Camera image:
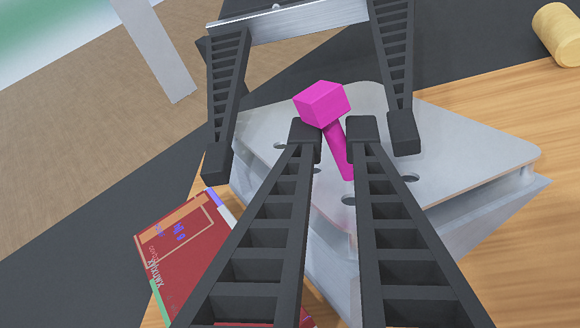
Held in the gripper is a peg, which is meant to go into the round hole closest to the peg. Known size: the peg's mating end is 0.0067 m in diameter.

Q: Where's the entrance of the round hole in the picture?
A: (351, 199)
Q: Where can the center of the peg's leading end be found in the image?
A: (351, 175)
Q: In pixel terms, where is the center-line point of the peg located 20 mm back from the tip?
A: (332, 129)
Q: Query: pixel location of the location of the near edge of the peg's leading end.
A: (351, 180)
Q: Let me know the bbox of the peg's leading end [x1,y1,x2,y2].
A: [342, 169, 360, 181]
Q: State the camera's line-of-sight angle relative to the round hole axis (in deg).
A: 56
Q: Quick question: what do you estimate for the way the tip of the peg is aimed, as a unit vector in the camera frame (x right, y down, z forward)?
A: [0.39, 0.80, 0.46]
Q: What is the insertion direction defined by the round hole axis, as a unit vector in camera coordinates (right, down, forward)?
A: [0.06, 0.87, 0.48]
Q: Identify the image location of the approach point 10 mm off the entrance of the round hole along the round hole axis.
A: (351, 176)
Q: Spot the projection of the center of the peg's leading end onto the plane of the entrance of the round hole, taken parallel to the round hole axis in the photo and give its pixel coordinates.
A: (351, 199)
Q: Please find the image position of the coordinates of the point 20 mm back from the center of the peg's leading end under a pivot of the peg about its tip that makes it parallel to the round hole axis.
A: (351, 125)
